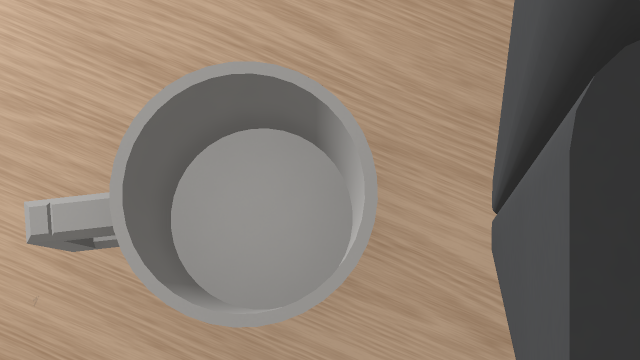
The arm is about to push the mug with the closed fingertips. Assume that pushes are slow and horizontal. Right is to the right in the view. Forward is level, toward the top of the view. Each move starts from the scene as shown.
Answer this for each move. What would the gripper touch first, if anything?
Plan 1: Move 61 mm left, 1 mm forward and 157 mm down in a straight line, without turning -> The mug
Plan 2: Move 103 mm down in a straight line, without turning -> Nothing
